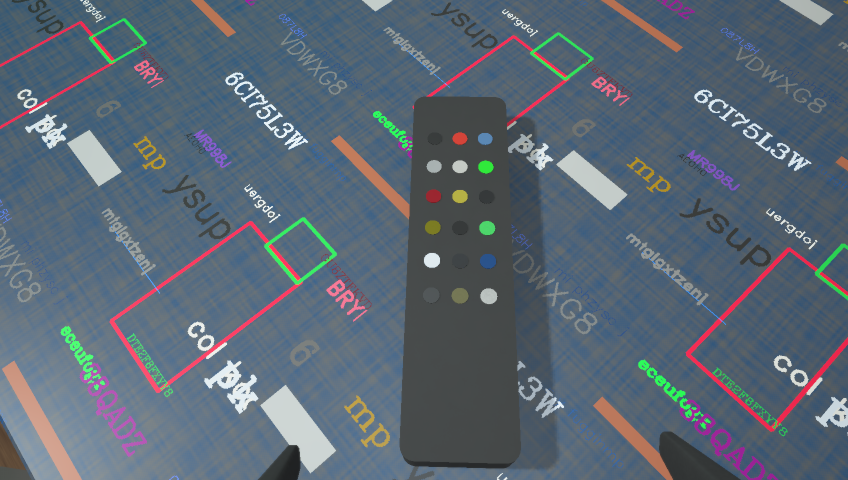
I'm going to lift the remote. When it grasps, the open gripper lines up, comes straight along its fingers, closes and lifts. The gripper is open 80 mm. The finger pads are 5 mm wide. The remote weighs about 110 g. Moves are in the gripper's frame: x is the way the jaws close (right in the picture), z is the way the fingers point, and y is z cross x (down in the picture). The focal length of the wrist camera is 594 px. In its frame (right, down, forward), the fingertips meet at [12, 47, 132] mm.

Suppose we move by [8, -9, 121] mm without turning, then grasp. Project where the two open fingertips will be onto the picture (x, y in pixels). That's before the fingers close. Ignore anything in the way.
[373, 265] and [565, 258]

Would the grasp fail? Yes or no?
Yes

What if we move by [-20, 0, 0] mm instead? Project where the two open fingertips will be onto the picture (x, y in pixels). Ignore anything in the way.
[212, 458] and [571, 445]

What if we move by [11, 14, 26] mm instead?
[362, 442] and [657, 431]

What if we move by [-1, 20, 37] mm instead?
[329, 440] and [603, 430]

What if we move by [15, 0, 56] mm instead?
[381, 349] and [636, 339]

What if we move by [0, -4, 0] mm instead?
[297, 440] and [658, 427]
